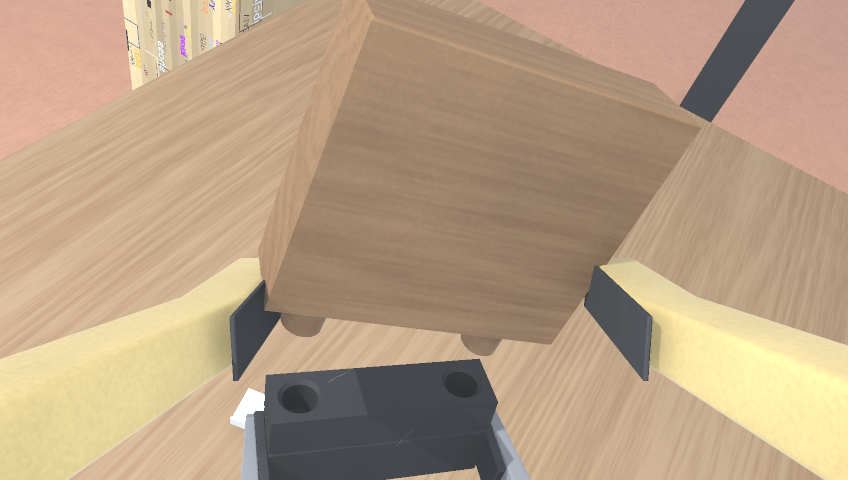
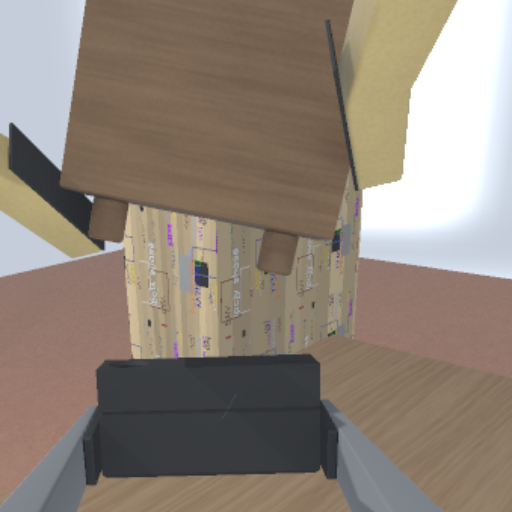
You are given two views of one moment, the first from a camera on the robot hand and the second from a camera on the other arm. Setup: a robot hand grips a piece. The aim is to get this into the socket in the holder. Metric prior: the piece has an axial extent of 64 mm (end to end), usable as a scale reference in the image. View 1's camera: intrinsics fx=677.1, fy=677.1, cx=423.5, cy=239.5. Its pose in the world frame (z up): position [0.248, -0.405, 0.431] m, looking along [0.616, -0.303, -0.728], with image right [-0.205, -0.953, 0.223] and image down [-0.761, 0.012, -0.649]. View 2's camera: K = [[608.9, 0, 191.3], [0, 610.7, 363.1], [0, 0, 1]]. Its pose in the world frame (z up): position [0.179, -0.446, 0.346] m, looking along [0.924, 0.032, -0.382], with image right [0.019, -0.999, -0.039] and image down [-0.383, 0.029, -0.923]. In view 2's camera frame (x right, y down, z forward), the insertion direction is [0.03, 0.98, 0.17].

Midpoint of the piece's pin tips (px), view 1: (393, 334)
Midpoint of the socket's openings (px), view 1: (384, 388)
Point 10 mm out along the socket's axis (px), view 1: (390, 359)
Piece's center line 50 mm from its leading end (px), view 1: (500, 128)
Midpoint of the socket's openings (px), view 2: (207, 361)
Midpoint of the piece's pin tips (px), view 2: (189, 256)
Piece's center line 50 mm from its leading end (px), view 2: (232, 28)
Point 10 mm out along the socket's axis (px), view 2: (206, 322)
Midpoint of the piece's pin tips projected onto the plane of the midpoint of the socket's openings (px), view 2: (193, 367)
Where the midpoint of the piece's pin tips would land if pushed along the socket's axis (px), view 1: (376, 416)
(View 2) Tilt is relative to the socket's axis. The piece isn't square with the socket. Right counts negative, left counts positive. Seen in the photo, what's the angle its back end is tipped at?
-13°
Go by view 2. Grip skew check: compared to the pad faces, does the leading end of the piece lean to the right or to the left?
Left
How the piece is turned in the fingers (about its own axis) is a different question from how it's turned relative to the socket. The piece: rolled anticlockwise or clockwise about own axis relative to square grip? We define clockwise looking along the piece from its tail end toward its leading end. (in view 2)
Anticlockwise
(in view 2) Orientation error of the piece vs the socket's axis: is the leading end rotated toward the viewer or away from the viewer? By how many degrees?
Away, 1°
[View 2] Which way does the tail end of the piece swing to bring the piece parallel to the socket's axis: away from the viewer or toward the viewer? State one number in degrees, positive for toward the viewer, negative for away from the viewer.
-1
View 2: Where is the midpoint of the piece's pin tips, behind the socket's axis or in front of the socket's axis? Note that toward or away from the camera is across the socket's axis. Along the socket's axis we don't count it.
In front
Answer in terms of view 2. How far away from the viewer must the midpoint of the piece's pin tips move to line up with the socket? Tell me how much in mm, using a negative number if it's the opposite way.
8
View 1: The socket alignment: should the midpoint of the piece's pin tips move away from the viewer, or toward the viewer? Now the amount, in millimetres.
Away, 9 mm
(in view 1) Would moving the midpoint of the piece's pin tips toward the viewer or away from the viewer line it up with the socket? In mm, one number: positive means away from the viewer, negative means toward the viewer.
9
